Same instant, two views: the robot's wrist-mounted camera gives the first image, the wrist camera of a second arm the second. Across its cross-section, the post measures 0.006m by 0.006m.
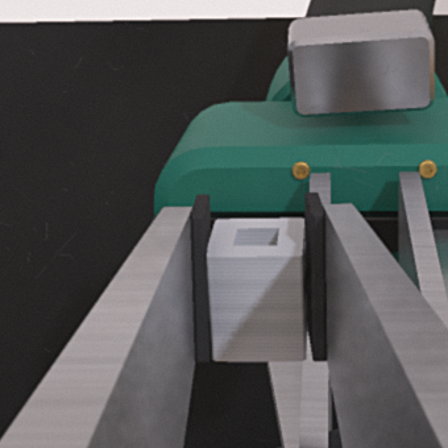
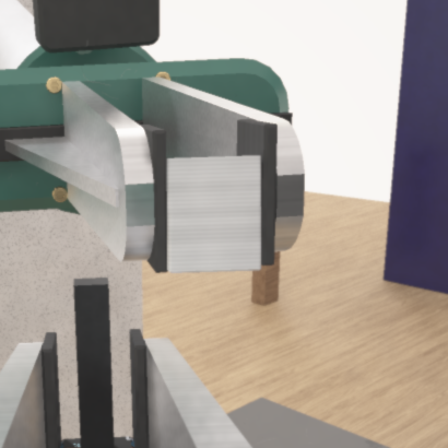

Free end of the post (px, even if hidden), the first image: [388, 383]
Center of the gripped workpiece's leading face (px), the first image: [262, 338]
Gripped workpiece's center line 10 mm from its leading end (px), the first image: [259, 280]
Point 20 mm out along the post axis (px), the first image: [388, 253]
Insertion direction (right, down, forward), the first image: [0.04, 0.98, 0.20]
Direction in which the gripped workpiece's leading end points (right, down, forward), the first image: [0.06, 0.95, 0.30]
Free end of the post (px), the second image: [90, 281]
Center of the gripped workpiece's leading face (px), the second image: [208, 268]
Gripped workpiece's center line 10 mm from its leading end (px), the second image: [207, 206]
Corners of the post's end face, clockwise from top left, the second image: [73, 278], [107, 277], [108, 284], [73, 285]
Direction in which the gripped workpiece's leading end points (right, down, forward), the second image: [0.03, 0.99, 0.11]
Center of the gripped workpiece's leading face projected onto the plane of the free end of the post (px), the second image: [208, 286]
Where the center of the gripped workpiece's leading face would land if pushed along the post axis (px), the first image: [262, 356]
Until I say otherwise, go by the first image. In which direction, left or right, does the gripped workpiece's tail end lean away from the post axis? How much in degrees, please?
0.6° left
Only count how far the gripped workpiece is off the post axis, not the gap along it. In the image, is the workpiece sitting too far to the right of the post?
No
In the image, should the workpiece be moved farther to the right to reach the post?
Yes
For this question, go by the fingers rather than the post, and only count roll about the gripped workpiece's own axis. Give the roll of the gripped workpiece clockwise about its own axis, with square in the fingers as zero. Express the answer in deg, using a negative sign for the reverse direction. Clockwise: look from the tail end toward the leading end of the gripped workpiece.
+4.7
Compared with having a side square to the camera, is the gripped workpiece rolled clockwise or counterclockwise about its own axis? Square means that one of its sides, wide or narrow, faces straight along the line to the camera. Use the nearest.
Clockwise
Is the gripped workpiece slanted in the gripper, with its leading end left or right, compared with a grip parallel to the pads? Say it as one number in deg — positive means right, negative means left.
+1.7
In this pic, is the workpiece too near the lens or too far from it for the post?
Too far
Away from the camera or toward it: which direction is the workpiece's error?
Away from the camera.
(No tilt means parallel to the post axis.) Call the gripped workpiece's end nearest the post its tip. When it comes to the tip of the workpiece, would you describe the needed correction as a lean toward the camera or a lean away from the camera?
Toward
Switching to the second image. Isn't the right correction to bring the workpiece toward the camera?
No
